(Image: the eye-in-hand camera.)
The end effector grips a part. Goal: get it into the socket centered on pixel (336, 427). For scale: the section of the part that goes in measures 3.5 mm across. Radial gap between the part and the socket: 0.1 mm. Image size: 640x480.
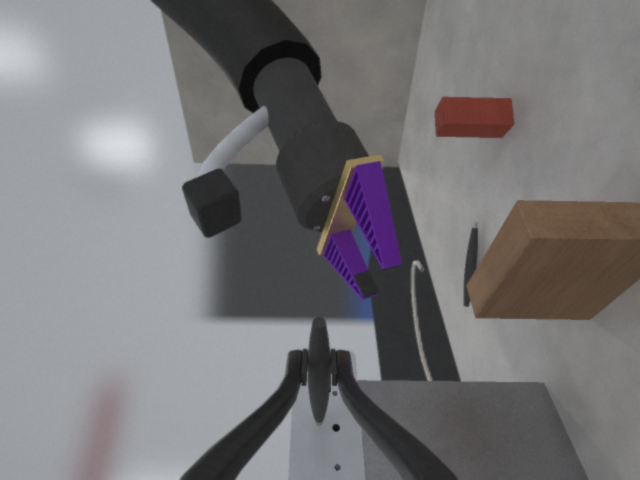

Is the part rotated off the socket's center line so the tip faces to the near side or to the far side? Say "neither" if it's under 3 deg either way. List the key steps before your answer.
If it were straight, the part would be seen about 24° from end-on
It's seen about 24° from end-on
Its tail end leans 24 - 24 = 0°
Final answer: neither
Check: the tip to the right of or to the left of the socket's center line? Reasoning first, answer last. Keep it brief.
Tip at (319, 422), socket at (336, 427)
Gap along the axis ≈ 3.0 mm
Pushed straight in, it lands at (319, 425)
Its miss has a component of 17.3 px left
Scale that way ≈ 2.02 px/mm
Offset = 17.3 / 2.02 = 8.6 mm
Final answer: left
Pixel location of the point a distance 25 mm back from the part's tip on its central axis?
(319, 397)
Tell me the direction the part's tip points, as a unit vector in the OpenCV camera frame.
[0.00, 0.74, 0.67]
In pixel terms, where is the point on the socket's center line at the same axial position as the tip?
(336, 425)
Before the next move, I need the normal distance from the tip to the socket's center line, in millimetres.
8.6
